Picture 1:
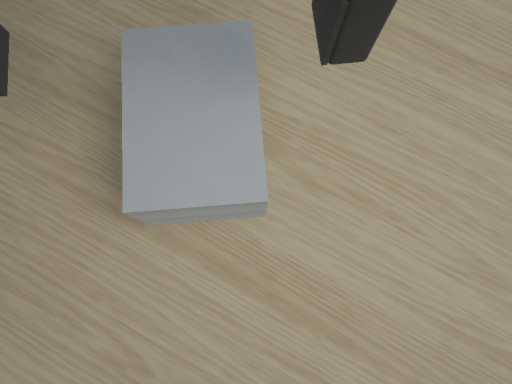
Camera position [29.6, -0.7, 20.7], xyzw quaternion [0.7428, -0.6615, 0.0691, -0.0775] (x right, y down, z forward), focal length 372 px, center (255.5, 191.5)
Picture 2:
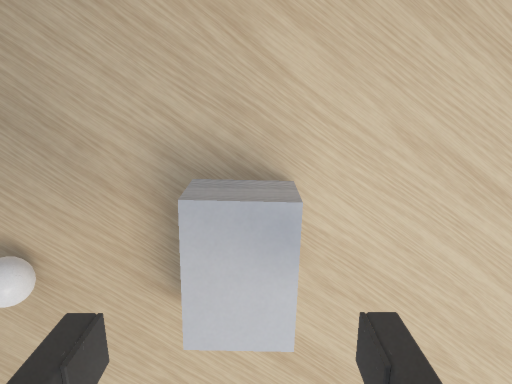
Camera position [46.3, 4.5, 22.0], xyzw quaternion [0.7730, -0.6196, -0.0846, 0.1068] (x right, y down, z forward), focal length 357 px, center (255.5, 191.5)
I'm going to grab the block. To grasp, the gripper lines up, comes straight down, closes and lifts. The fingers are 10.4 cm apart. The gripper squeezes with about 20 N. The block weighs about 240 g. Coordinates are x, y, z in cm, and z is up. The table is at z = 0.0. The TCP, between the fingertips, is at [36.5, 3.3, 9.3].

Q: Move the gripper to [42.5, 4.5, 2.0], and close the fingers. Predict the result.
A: The fingers miss it, and close on air.

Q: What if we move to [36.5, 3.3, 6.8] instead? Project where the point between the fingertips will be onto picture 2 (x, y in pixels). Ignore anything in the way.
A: [235, 302]

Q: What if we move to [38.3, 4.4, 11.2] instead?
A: [208, 322]

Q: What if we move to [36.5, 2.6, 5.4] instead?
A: [249, 289]

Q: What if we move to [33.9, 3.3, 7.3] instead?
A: [223, 354]
